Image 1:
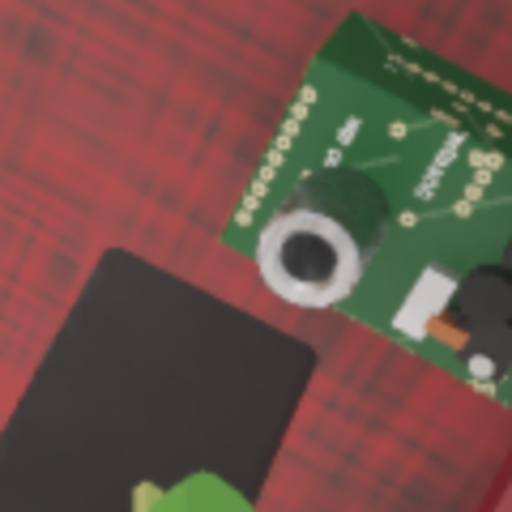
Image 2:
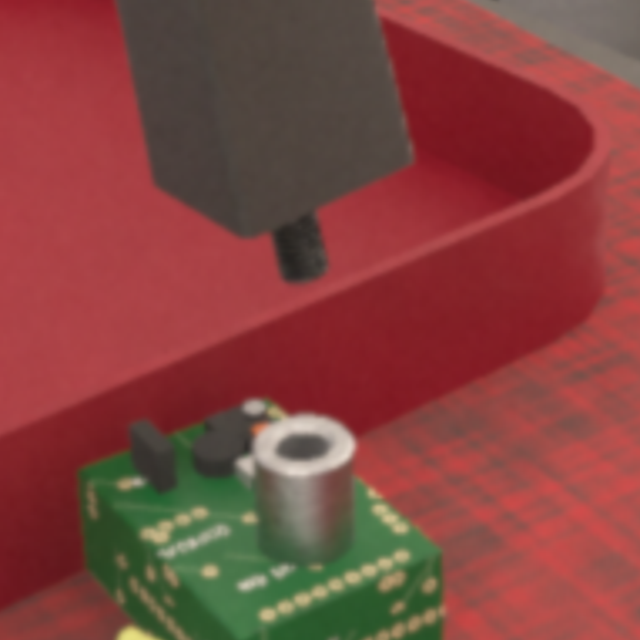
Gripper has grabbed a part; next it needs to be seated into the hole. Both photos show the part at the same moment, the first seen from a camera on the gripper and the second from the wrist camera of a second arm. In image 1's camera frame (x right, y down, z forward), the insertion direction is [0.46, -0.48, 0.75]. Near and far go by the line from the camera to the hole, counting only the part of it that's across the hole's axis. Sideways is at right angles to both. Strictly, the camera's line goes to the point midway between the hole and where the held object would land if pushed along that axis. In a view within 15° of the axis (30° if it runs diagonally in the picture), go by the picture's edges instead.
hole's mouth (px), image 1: [306, 261]
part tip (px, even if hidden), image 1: [193, 333]
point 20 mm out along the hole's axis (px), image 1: [250, 343]
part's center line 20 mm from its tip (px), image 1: [148, 421]
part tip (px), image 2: [304, 272]
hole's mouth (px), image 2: [302, 442]
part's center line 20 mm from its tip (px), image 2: [269, 115]
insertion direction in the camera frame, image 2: [0.00, 0.92, 0.40]
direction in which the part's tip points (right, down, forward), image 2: [0.17, 0.90, 0.40]
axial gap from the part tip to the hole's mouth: 26.7 mm
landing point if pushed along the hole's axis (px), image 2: [311, 468]
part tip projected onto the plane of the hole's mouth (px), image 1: [273, 225]
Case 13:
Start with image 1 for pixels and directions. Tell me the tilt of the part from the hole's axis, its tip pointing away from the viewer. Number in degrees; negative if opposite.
8
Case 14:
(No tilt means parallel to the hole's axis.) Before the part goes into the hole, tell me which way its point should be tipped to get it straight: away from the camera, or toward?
Toward
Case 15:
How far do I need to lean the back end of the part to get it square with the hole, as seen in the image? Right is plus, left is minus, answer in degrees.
-5°
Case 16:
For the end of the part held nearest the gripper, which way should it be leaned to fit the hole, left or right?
left
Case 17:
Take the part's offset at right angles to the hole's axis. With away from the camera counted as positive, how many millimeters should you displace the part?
1.6 mm
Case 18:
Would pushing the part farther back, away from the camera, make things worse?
No
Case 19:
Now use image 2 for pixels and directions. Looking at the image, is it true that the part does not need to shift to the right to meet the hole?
Yes
